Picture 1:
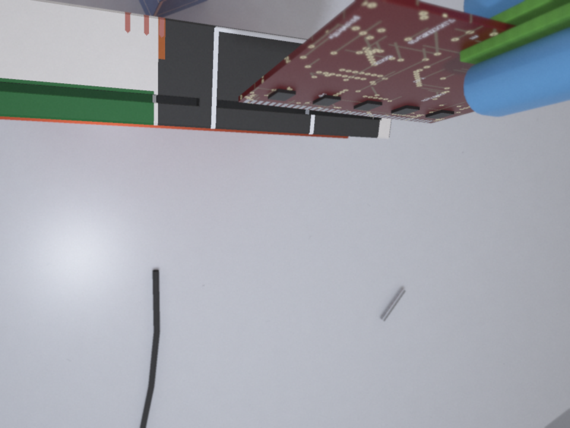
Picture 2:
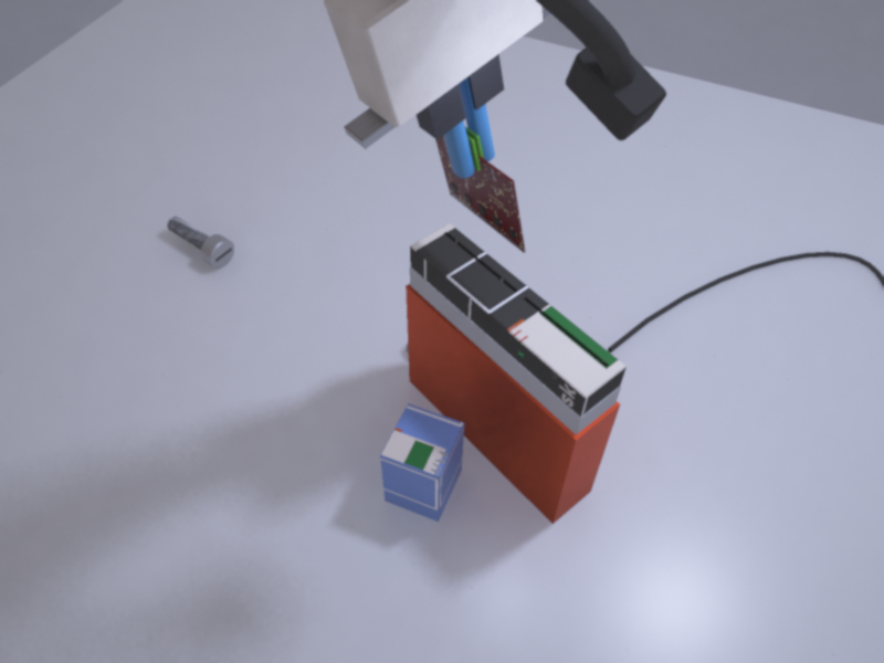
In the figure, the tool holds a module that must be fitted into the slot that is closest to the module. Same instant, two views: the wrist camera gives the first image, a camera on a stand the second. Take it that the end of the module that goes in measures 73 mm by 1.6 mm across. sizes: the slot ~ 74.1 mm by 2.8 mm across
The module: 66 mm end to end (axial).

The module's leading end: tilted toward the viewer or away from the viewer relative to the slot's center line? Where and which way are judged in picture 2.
Away

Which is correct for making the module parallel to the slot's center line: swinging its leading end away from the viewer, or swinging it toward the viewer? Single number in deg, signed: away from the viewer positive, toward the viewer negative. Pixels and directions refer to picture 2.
-8

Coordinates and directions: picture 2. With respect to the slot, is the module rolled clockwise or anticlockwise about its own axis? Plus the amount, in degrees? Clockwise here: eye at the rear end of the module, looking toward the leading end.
1 degree clockwise

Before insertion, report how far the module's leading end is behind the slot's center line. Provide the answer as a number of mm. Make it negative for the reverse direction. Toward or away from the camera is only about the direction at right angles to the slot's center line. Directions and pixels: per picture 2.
-2.5

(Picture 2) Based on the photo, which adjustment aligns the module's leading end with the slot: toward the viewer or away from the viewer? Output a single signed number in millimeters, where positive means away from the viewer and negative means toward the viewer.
2.5
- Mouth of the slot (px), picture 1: (305, 110)
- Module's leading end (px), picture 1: (344, 111)
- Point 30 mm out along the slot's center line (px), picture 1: (341, 111)
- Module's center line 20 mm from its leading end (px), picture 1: (381, 96)
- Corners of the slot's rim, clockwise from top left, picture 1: (218, 99), (380, 113), (380, 119), (218, 107)
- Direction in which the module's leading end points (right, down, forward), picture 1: [-0.40, 0.00, 0.91]
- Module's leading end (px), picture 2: (486, 222)
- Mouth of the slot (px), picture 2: (480, 261)
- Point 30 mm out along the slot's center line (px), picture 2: (482, 229)
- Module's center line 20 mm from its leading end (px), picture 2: (482, 202)
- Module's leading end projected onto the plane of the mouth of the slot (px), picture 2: (483, 264)
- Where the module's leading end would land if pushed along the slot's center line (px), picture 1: (297, 109)
